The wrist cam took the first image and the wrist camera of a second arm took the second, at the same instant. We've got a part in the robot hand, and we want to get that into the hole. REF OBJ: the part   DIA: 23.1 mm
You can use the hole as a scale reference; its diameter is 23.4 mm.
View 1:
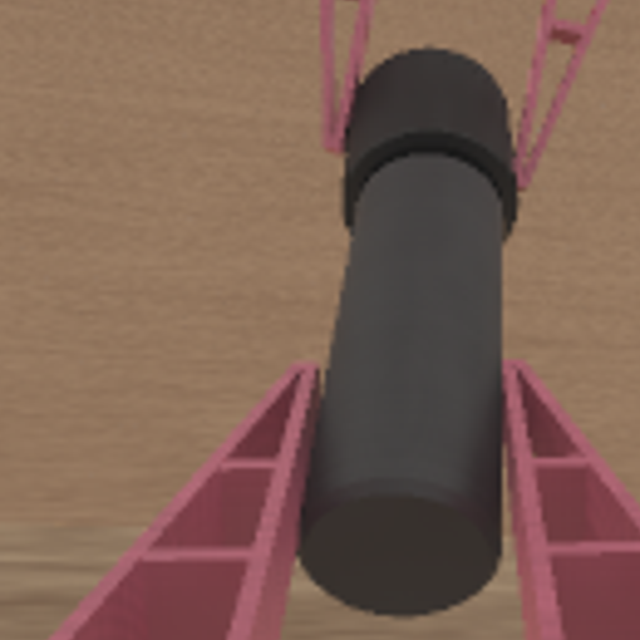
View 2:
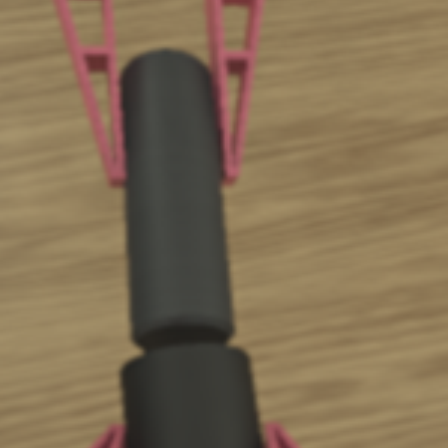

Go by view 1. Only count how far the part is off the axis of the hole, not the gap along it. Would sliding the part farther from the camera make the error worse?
No
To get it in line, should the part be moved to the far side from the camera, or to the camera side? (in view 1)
To the far side from the camera, 1.9 mm.
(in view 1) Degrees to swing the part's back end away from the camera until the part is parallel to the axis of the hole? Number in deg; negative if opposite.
-1
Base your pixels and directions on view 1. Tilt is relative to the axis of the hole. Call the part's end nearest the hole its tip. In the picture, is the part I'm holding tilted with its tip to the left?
No
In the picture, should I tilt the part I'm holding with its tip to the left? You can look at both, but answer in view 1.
Yes
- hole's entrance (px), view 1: (430, 207)
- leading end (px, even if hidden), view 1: (430, 213)
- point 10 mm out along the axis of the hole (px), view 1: (430, 241)
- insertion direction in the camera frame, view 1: [-0.04, -0.59, 0.81]
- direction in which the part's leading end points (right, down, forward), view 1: [0.01, -0.60, 0.80]
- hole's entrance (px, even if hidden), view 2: (185, 365)
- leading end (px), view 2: (183, 341)
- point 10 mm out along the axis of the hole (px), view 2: (180, 323)
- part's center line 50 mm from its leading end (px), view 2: (170, 146)
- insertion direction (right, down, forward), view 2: [0.14, 0.95, -0.28]
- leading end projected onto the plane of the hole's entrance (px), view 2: (186, 362)
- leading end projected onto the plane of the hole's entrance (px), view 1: (430, 197)
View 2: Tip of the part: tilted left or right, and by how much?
Left by 3°
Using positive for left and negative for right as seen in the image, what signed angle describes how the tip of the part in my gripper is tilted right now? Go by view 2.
3°
